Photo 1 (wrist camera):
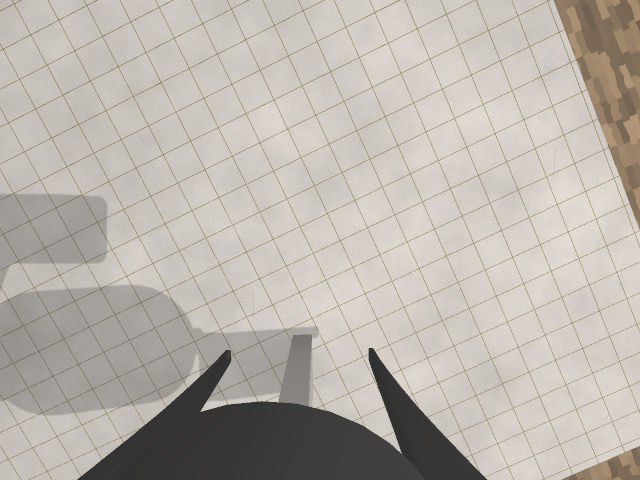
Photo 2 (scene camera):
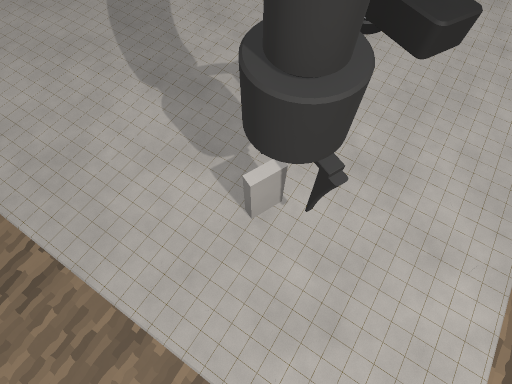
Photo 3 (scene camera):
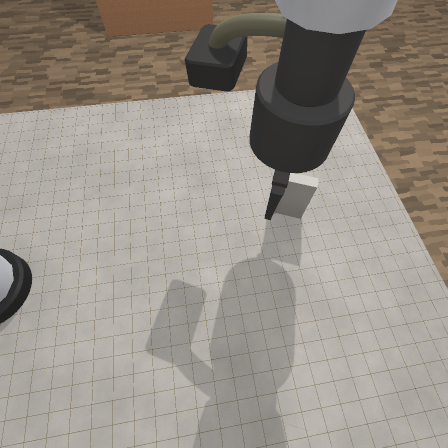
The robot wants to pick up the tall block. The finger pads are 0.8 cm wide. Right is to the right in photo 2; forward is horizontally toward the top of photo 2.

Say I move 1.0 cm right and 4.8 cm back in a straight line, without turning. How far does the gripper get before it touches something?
About 3.4 cm
